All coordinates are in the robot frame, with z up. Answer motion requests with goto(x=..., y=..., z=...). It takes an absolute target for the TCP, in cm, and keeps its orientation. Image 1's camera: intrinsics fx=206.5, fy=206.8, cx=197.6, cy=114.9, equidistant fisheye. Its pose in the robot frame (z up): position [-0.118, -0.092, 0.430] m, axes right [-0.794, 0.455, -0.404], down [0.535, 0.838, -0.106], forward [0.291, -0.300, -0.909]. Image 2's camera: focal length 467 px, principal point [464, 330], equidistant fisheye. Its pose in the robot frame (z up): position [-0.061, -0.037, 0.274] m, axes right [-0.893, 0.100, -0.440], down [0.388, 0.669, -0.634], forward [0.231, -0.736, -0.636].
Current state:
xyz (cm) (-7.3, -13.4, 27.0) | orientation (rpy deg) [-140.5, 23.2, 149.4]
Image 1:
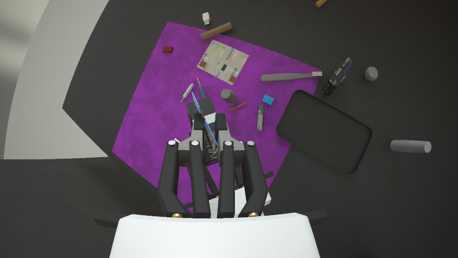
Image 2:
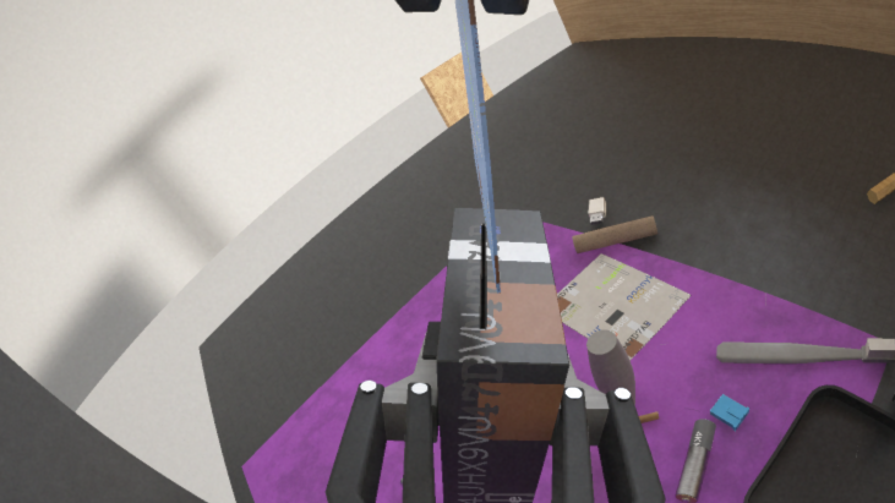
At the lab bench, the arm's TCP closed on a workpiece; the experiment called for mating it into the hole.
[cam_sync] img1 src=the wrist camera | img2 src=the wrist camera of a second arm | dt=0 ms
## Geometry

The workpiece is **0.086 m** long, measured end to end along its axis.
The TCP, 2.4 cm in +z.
goto(x=-7.3, y=-13.4, z=29.4)
